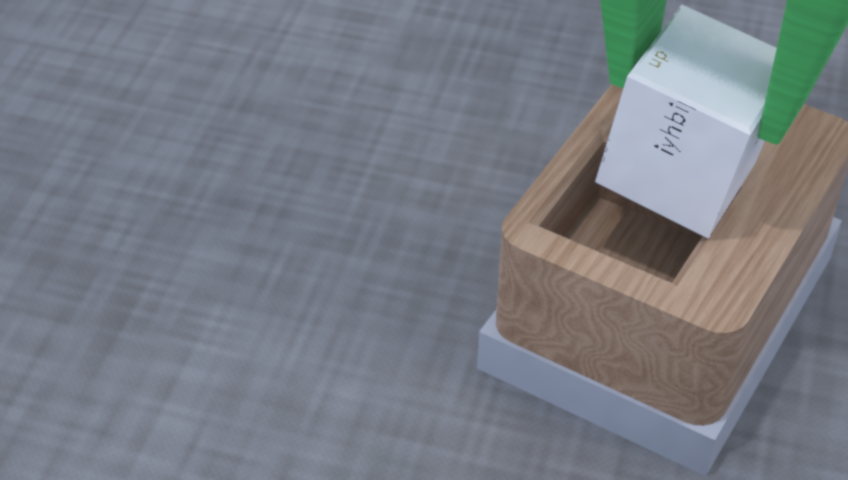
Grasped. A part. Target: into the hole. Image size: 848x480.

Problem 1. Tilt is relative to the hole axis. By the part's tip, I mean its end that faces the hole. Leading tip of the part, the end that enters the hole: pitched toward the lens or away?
Away

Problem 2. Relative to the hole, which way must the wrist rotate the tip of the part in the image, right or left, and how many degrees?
Right, 7 degrees

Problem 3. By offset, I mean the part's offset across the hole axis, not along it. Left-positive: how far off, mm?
-8.4 mm

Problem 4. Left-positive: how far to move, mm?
8.4 mm

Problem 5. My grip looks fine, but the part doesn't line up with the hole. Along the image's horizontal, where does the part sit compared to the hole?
To the right of it.

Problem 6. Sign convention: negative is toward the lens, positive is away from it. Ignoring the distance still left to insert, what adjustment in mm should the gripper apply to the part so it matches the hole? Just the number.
-10.7

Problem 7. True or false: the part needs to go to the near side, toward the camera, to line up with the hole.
True
